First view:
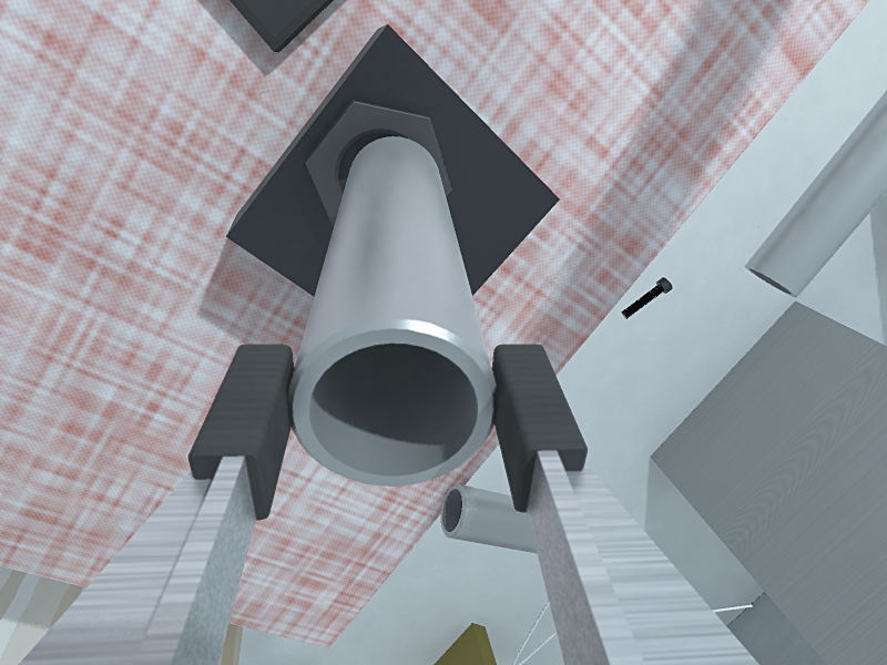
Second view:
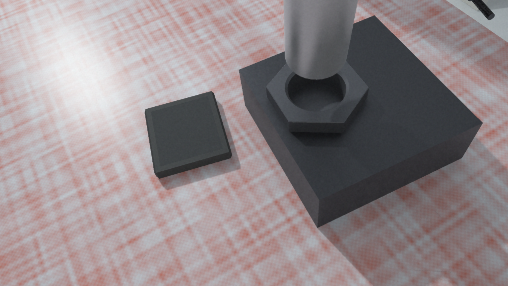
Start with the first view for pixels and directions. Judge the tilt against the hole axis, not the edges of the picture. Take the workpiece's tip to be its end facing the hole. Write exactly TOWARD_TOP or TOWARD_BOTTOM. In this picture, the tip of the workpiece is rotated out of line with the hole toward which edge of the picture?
TOWARD_TOP
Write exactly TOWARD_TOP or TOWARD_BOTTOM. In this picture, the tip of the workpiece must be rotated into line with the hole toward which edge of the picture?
TOWARD_BOTTOM
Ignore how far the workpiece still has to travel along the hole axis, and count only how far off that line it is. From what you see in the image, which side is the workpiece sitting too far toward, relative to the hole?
The right
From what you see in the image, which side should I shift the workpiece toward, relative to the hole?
The left
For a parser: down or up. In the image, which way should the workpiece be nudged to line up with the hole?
down
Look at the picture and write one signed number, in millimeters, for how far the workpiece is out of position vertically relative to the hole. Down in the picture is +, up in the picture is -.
-2.1 mm
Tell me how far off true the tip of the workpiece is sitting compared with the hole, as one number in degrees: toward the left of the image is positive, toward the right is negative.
-8°
